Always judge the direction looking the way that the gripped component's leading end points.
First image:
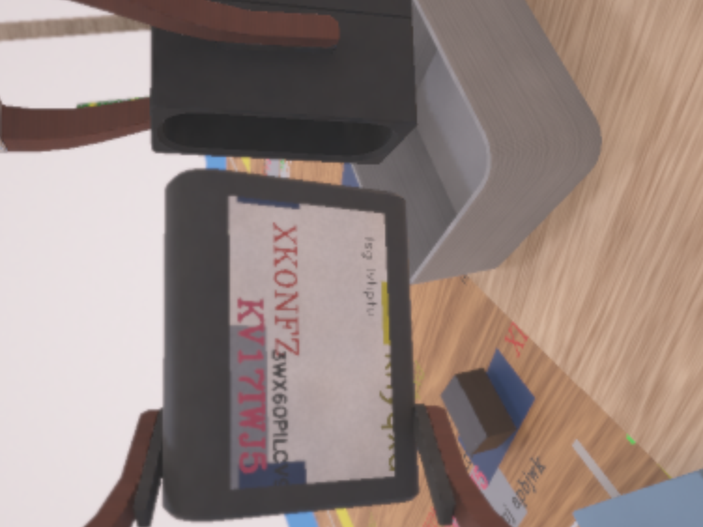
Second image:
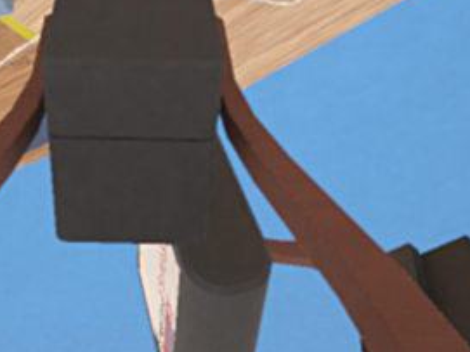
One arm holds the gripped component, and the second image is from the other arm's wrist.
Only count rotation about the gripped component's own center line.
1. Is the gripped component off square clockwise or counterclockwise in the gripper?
Clockwise
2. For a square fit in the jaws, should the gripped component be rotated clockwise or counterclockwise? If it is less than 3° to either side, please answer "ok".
Counterclockwise
